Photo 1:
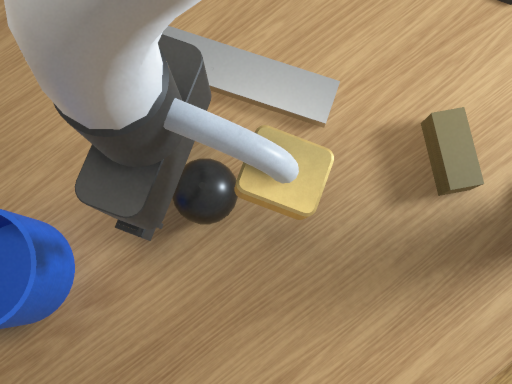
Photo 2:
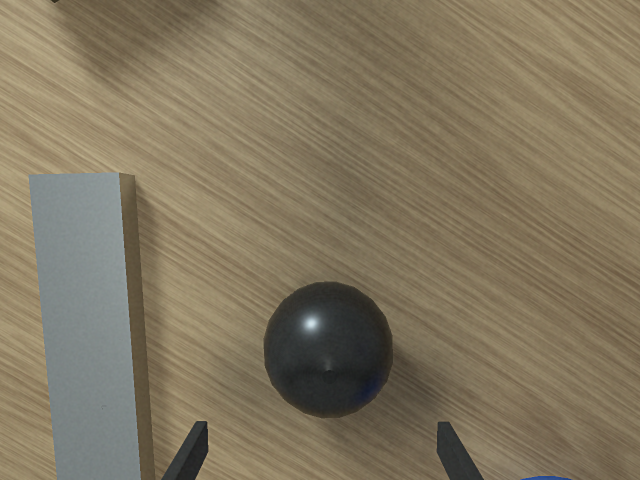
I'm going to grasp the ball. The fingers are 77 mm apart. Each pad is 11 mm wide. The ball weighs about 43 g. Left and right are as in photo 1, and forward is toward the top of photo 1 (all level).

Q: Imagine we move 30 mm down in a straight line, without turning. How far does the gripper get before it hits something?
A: All the way
